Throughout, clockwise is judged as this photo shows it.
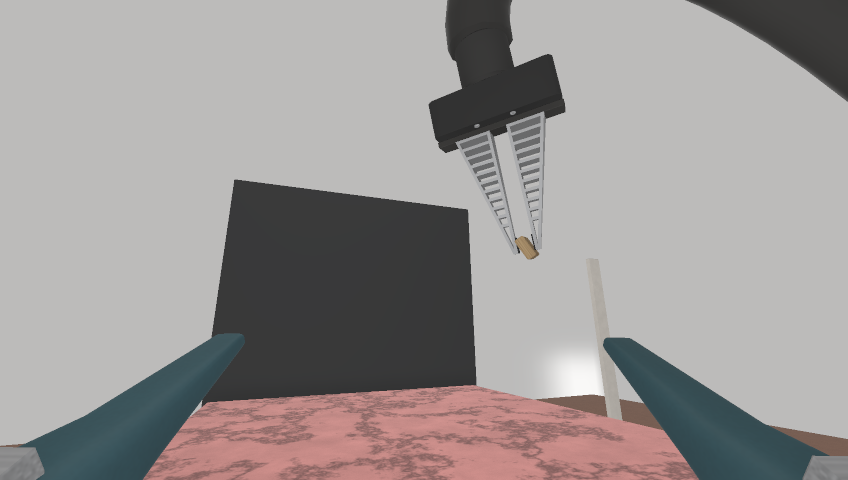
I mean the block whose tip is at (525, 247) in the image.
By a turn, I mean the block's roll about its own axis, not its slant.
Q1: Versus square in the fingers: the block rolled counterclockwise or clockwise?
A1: counterclockwise
